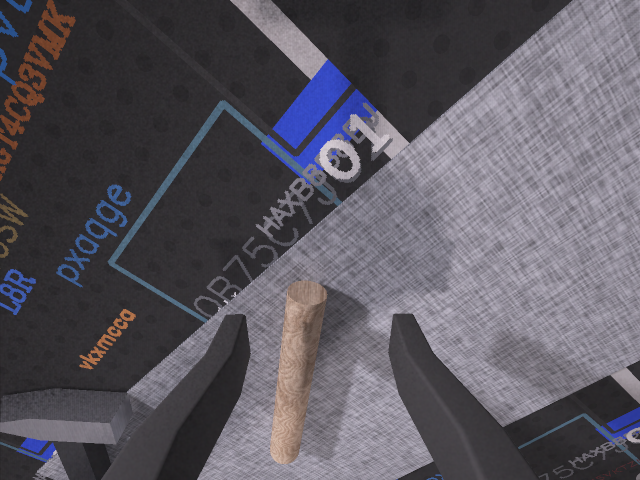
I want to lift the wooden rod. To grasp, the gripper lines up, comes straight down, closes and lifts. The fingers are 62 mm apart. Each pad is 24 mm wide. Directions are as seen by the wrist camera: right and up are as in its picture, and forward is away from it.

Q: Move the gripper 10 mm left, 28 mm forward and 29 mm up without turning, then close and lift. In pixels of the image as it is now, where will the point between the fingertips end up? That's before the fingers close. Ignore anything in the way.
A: [300, 263]

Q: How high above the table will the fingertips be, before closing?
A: 3 mm

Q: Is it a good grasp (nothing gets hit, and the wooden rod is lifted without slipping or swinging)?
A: No

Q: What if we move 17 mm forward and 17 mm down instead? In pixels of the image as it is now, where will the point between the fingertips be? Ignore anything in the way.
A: [319, 359]
